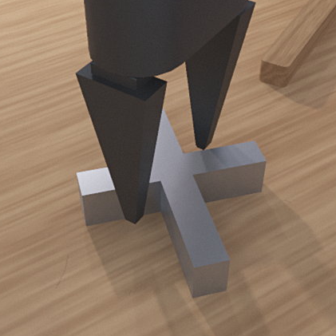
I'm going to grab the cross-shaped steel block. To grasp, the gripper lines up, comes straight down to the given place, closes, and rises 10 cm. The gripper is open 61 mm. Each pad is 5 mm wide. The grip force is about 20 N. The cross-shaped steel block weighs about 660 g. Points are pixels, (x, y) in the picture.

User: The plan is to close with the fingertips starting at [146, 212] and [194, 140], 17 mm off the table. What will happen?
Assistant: It's held firmly, and lifts cleanly.
